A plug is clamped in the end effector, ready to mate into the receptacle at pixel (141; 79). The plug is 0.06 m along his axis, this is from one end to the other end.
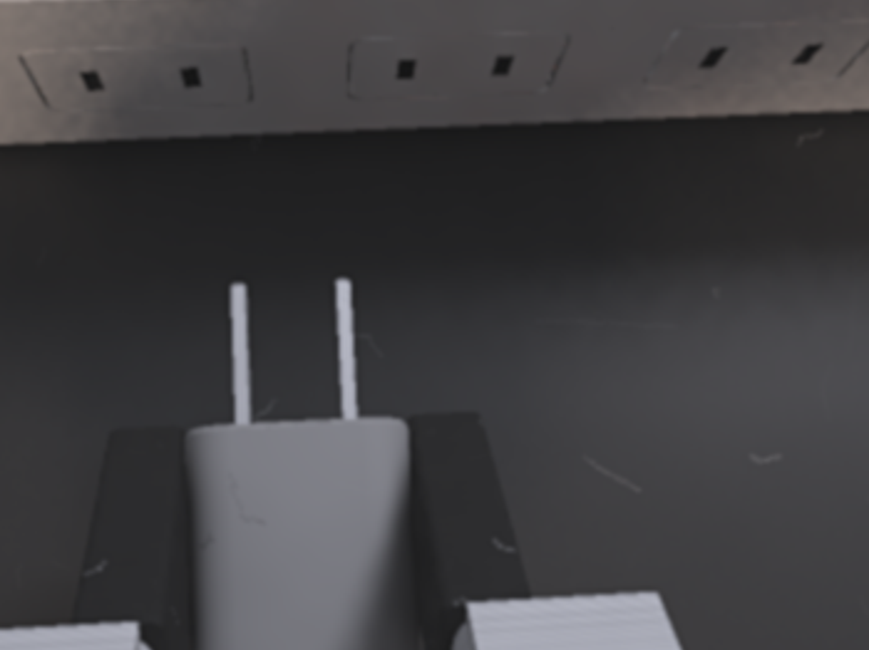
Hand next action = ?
Shift the plug 18 mm to the left and 5 mm away from the viewer. Then push it straight in.
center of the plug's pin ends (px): [290, 286]
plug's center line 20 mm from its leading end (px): [297, 448]
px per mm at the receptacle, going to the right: 7.8
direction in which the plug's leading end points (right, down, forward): [-0.06, -0.97, 0.22]
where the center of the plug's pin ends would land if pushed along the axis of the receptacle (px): [281, 63]
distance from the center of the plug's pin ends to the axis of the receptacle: 19 mm
